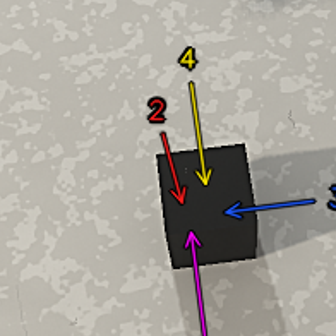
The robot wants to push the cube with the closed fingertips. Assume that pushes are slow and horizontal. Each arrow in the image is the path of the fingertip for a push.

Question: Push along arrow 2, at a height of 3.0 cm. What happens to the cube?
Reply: It slides, and turns counterclockwise by about 30° (seen from above).
